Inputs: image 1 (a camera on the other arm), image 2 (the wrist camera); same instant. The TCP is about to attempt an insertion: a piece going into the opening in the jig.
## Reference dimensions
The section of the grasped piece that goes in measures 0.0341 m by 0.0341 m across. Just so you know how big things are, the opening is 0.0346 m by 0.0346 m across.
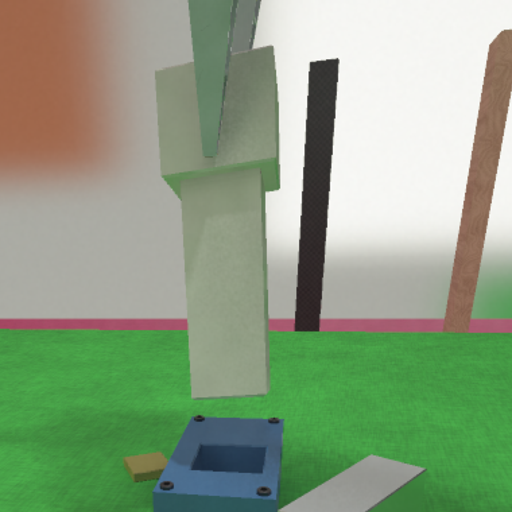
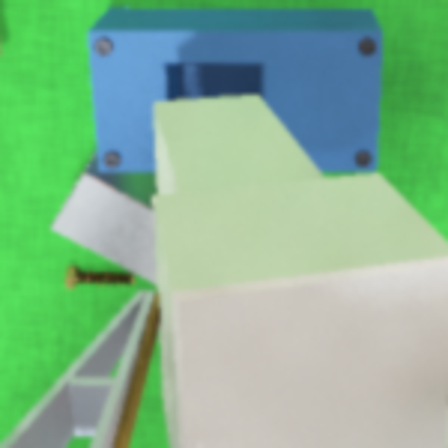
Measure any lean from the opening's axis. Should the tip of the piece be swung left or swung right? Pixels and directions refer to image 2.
It should be swung right.
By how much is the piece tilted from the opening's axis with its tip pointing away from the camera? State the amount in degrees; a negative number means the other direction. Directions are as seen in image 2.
7
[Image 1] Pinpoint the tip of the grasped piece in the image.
(232, 396)
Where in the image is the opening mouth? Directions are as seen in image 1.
(229, 457)
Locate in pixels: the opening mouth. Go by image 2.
(215, 110)
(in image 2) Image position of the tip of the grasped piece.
(207, 147)
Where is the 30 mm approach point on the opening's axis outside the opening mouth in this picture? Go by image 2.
(208, 141)
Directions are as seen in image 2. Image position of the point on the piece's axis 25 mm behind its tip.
(219, 173)
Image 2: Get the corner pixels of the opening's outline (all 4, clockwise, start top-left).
(165, 65), (261, 65), (262, 153), (170, 153)
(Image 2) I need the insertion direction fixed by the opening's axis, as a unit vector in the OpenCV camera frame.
[-0.03, -0.33, 0.95]
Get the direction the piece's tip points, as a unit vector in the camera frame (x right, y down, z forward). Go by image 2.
[-0.25, -0.24, 0.94]
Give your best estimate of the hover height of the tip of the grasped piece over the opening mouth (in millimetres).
32
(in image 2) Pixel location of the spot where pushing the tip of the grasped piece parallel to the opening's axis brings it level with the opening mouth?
(215, 112)
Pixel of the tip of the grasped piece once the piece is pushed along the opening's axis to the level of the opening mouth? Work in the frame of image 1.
(231, 457)
